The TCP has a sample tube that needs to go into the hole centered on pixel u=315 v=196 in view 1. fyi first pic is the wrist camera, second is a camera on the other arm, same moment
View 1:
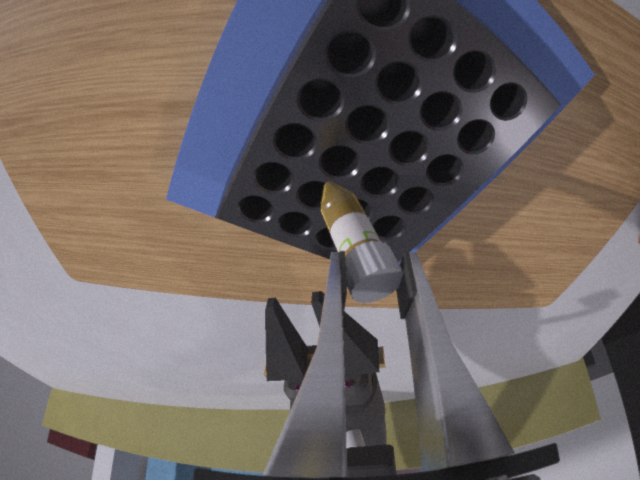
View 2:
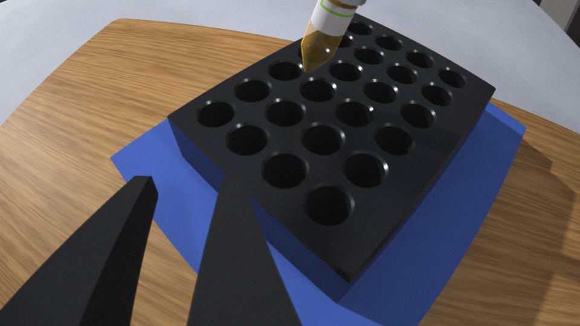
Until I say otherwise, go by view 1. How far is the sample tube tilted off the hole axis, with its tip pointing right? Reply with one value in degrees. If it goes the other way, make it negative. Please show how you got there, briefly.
Tip at (328, 184)
50 mm back along its center line: (374, 279)
If it were straight, that would be at (331, 284)
The difference has a component of 43.9 px right
At about 3.15 px/mm, that's 43.9 / 3.15 = 13.9 mm
Its rear end leans asin(13.9 / 50) = 16° that way, so its tip points left
Answer: -16
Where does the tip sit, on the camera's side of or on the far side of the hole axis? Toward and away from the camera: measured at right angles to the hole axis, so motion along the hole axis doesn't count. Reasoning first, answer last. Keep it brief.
View 1: tip at (328, 184), hole at (315, 196)
View 2: tip at (307, 70), hole at (285, 111)
Let g be the gap along the axis, d the offset away from view 1's camera, and s the offset to the right in view 1
s ≈ 5.9 mm
In view 1 it looks -4.8 mm out along the axis: 0.65 g + 0.76 d - 0.02 s = -4.8
In view 2 it looks 18.3 mm out along the axis: 0.72 g - 0.67 d - 0.19 s = 18.3
Solving: g = 11.8 mm, d = -16.3 mm
Answer: camera's side
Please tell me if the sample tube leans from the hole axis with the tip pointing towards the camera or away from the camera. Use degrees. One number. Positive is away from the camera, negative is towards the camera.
0
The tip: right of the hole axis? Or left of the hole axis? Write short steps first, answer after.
Tip at (328, 184), hole at (315, 196)
Gap along the axis ≈ 11.9 mm
Pushed straight in, it lands at (328, 168)
Its miss has a component of 12.9 px right
Scale that way ≈ 2.19 px/mm
Offset = 12.9 / 2.19 = 5.9 mm
Answer: right
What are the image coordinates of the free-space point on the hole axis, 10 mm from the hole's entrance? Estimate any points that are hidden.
(315, 210)
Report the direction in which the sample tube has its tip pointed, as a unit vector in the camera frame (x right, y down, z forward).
[-0.28, -0.71, 0.65]
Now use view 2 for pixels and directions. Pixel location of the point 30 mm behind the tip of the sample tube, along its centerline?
(331, 17)
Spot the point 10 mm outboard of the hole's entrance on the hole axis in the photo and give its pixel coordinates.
(285, 94)
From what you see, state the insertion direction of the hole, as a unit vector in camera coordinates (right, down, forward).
[-0.01, 0.60, 0.80]
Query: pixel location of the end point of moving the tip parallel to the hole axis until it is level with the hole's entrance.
(306, 90)
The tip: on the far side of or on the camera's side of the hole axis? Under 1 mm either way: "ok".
far side
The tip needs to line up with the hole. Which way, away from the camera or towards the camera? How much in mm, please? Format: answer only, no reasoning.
towards, 14.4 mm
